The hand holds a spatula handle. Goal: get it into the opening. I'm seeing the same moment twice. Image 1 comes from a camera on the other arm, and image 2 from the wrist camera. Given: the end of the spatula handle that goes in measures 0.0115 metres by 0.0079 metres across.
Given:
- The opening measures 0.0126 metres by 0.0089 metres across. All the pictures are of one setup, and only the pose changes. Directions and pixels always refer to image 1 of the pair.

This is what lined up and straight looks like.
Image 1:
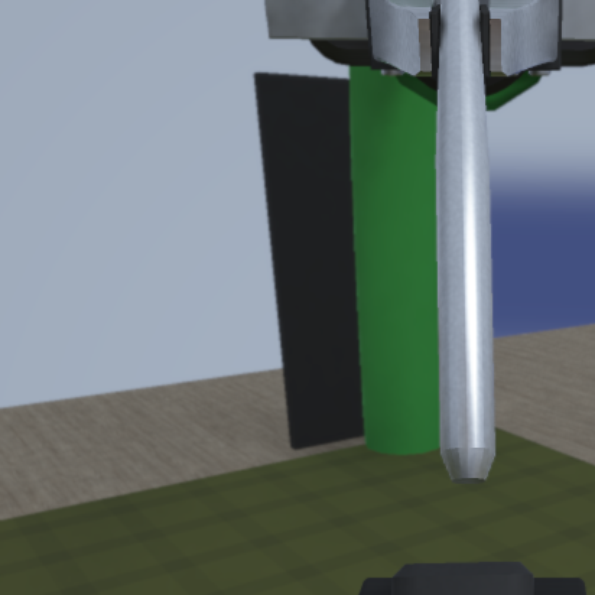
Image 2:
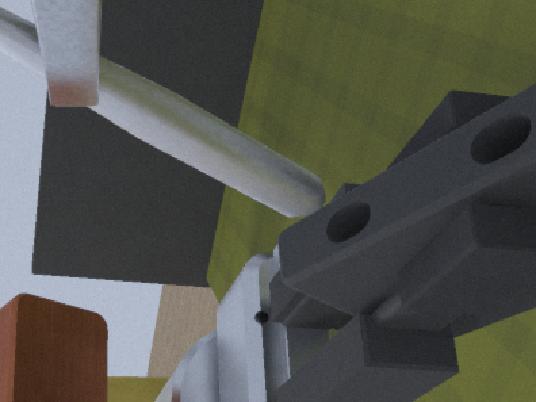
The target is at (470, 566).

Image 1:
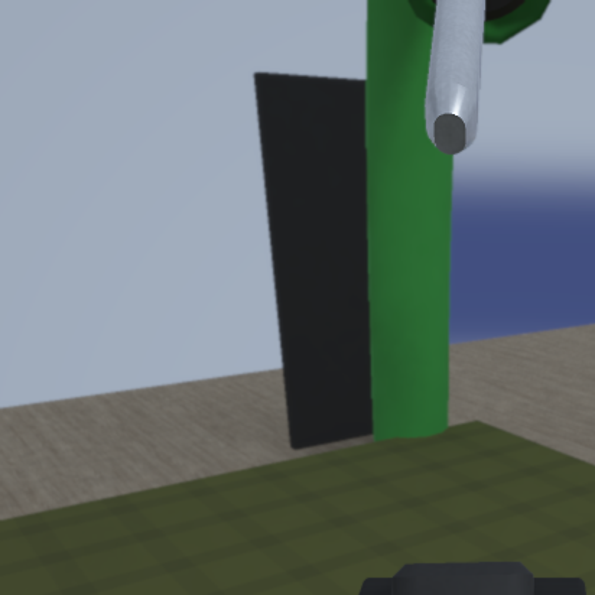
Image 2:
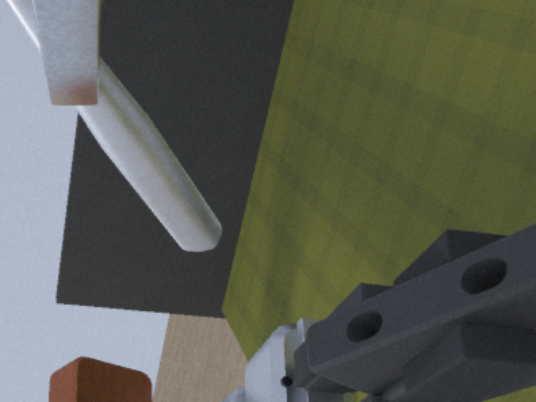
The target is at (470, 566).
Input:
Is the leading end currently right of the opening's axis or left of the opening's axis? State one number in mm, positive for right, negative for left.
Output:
-1.9
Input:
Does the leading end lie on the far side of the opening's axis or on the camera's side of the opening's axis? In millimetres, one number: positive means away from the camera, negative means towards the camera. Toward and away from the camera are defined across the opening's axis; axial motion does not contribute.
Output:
0.7
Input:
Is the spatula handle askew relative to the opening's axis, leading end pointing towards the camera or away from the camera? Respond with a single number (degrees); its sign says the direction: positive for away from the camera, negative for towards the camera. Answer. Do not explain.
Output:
-26
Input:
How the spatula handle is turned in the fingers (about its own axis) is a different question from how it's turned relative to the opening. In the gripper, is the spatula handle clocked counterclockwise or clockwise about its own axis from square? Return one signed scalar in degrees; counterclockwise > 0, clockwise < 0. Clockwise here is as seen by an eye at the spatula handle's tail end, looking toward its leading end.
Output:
0
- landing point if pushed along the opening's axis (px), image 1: (457, 567)

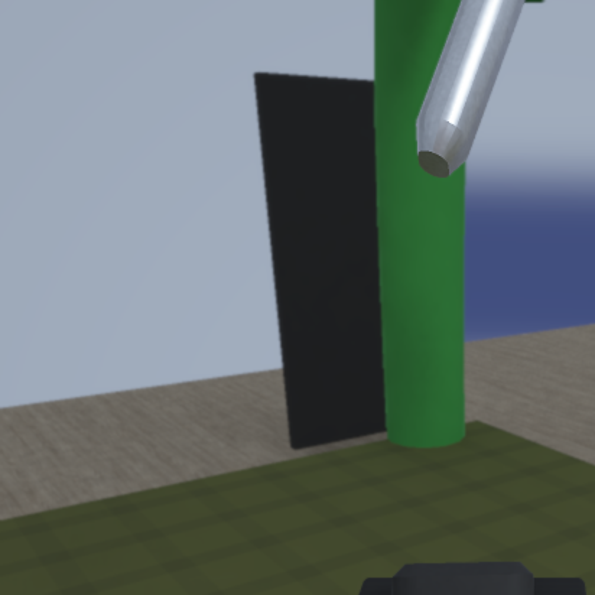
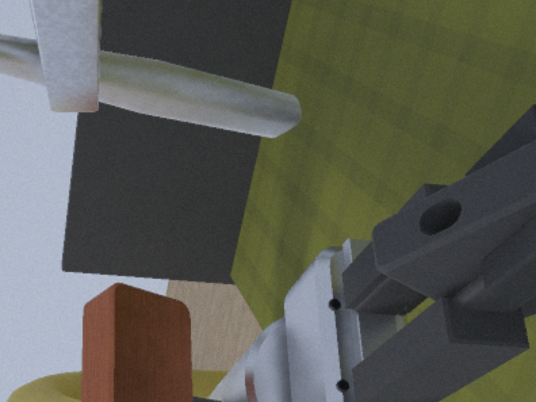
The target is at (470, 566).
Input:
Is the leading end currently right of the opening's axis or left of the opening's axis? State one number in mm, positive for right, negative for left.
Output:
-4.3
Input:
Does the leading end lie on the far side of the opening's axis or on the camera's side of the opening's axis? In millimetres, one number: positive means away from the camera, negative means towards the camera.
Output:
-1.8
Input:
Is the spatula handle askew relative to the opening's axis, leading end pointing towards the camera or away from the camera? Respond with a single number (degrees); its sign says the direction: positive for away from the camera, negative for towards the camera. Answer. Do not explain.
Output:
0
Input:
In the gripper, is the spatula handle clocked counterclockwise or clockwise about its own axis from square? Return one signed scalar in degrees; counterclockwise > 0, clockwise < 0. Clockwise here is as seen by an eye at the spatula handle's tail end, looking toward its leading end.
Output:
0
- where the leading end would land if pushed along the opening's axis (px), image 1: (439, 567)

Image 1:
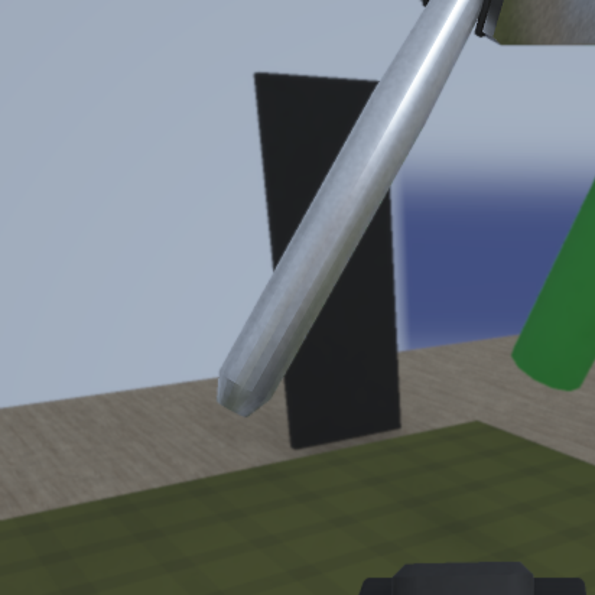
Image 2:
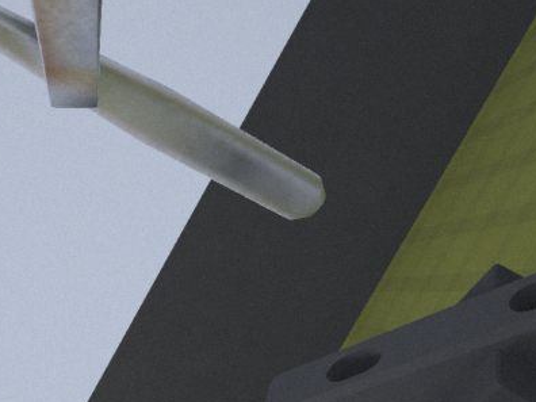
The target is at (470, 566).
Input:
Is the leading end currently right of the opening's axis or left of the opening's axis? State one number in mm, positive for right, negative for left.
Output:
-33.4
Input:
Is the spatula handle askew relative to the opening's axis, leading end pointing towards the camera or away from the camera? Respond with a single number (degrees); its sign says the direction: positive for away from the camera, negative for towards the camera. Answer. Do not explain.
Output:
17
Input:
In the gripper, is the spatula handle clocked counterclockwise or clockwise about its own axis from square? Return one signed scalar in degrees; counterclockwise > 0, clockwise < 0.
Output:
24
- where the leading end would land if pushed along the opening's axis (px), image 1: (232, 571)

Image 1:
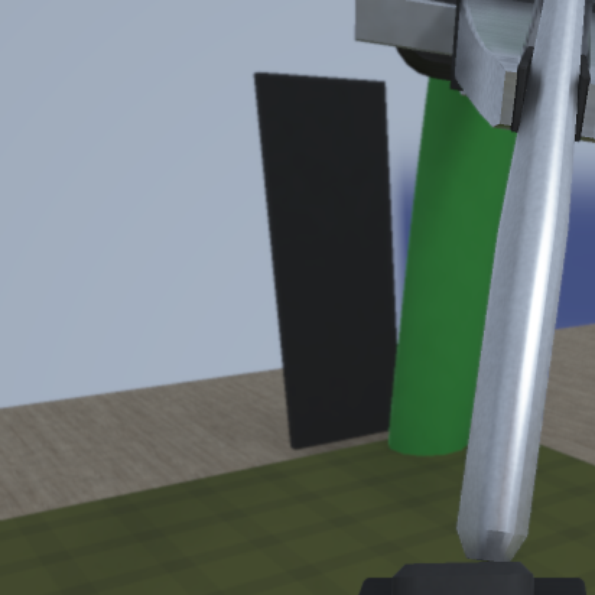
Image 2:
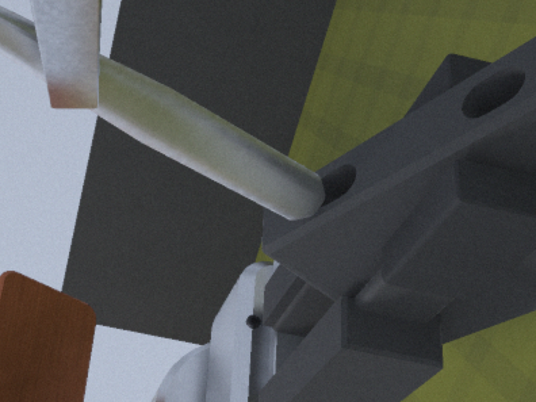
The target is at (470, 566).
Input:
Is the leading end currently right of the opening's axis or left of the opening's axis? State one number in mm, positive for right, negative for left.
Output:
2.5
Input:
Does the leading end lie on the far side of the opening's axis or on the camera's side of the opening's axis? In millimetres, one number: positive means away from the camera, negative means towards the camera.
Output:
-4.9
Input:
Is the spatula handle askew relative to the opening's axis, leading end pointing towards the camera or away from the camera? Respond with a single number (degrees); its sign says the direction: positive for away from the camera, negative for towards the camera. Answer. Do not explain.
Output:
1
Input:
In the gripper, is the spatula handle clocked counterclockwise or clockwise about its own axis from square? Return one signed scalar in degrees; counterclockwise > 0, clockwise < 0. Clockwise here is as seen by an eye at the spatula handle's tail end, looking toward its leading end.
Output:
32
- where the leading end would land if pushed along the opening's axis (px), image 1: (487, 565)

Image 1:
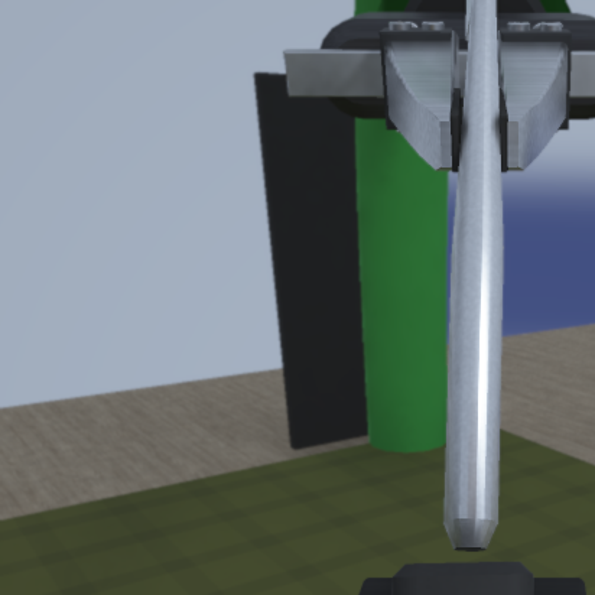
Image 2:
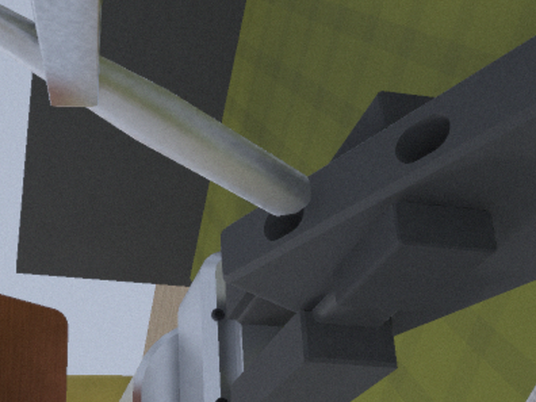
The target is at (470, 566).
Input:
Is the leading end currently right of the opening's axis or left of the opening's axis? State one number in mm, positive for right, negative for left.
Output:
0.0
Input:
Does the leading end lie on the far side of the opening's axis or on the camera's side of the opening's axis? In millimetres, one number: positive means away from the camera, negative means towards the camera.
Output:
7.3
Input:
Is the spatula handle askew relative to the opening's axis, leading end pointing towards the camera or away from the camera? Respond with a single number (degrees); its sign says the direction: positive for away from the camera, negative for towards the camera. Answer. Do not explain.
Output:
-3
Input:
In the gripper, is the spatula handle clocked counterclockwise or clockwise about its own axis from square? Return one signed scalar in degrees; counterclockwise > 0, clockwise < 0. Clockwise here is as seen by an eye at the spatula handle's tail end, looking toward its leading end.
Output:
9
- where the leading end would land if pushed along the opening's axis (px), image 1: (470, 567)
